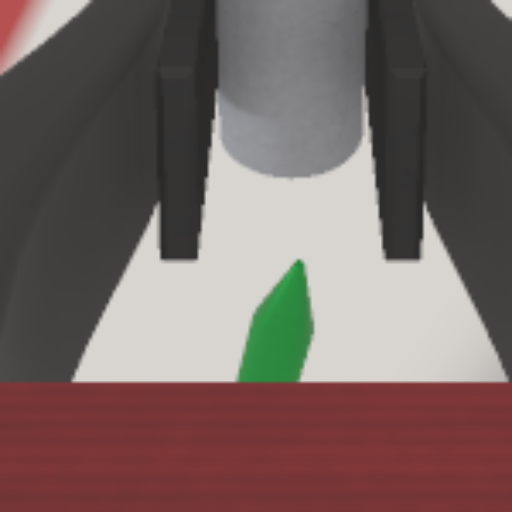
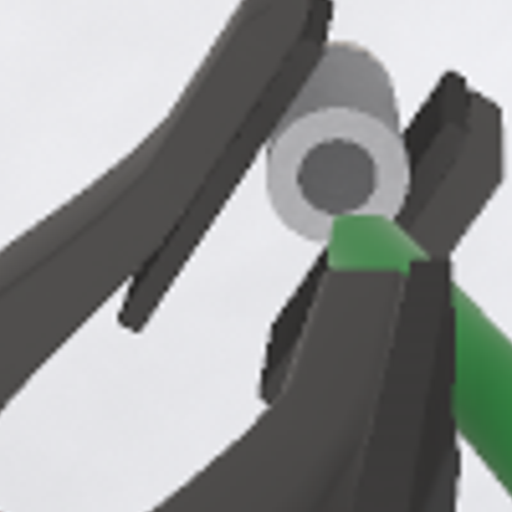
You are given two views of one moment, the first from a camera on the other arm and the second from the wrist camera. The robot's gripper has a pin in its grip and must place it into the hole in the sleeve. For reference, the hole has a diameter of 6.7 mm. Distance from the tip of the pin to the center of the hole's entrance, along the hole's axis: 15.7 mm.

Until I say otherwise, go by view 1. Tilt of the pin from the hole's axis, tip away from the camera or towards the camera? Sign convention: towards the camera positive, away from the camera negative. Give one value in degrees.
8
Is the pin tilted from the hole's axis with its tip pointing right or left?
Right
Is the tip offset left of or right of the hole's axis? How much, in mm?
0.8 mm right
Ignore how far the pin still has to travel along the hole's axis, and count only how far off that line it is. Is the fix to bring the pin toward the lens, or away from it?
Toward the lens, 0.9 mm.
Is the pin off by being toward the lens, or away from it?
Away from the lens, 0.9 mm.
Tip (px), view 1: (299, 264)
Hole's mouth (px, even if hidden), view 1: (291, 128)
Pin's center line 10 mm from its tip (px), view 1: (280, 332)
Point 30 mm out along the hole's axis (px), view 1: (290, 389)
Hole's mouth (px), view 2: (337, 177)
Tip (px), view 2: (338, 220)
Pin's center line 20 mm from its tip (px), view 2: (409, 300)
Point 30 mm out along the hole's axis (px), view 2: (344, 300)
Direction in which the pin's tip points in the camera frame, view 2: [-0.35, -0.18, 0.92]
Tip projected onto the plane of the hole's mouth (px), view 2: (335, 163)
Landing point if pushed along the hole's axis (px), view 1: (300, 121)
